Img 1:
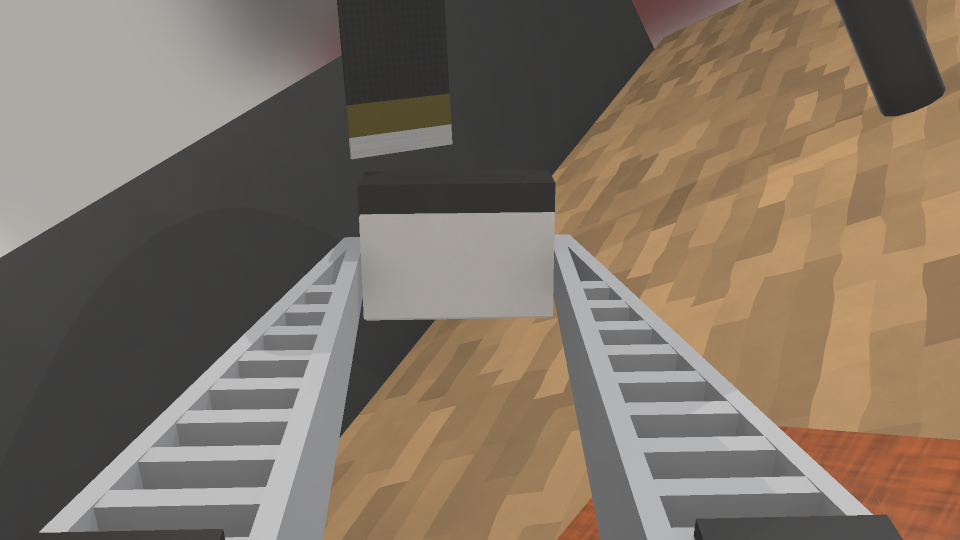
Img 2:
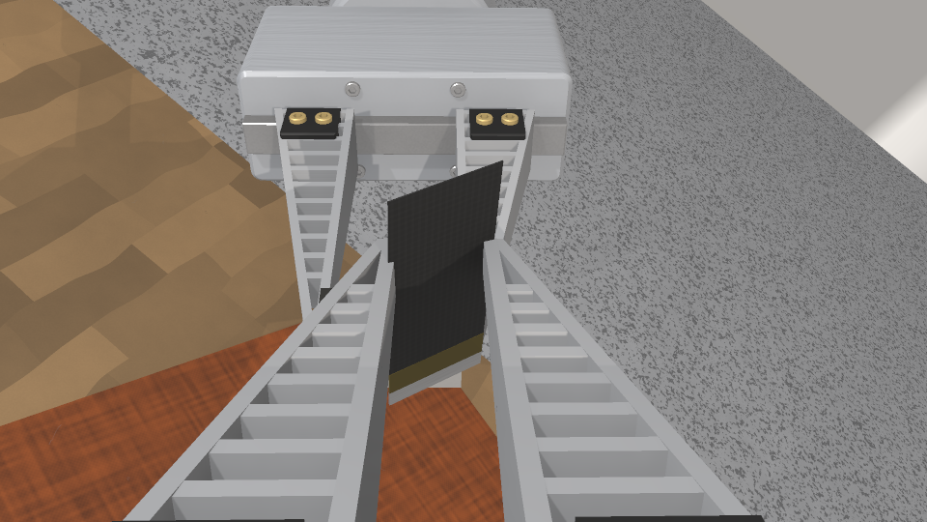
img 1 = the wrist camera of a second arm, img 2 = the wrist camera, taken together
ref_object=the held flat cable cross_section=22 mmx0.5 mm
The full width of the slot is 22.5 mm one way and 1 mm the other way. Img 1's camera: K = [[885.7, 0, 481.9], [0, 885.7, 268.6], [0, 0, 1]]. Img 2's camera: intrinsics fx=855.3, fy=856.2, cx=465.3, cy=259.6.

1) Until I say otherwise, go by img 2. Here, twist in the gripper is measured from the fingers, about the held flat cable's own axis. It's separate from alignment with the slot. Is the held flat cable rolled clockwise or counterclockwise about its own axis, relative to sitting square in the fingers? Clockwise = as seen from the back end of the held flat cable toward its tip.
Counterclockwise
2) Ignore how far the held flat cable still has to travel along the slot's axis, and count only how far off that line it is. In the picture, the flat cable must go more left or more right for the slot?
More left
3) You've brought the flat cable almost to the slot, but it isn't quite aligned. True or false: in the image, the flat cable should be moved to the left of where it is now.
True
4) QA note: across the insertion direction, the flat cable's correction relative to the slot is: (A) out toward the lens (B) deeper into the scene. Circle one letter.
B
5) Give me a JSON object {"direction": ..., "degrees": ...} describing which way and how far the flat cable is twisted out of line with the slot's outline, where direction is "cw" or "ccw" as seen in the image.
{"direction": "ccw", "degrees": 31.0}
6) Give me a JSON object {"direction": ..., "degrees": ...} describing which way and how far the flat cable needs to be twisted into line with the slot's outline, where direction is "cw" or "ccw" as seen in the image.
{"direction": "cw", "degrees": 31.0}
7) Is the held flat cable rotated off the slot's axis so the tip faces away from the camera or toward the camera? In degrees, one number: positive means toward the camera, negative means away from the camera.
+0.2
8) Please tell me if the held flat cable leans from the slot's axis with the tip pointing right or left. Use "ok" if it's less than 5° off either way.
ok
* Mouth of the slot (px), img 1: (456, 177)
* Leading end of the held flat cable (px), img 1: (403, 151)
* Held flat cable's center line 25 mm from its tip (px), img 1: (393, 17)
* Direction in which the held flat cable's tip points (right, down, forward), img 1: [0.04, 0.95, 0.31]
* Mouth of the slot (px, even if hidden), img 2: (390, 306)
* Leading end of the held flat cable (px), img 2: (435, 382)
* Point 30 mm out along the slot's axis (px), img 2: (384, 208)
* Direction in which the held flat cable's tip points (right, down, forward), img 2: [-0.06, 0.70, 0.71]
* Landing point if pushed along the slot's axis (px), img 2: (435, 384)
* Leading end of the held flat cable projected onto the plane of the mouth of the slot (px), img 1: (403, 155)
